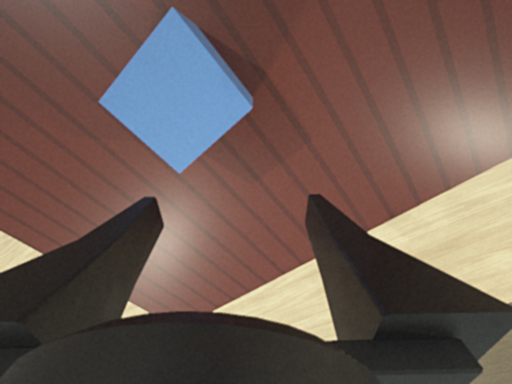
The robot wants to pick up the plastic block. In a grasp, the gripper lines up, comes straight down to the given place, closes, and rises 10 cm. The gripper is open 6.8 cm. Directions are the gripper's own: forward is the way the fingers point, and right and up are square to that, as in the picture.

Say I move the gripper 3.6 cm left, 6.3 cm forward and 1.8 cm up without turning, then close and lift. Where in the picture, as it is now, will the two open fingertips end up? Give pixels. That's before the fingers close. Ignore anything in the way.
(136, 136) and (236, 134)

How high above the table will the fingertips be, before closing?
2.9 cm

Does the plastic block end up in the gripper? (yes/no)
no

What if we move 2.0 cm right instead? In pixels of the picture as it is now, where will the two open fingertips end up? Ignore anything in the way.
(203, 210) and (348, 208)
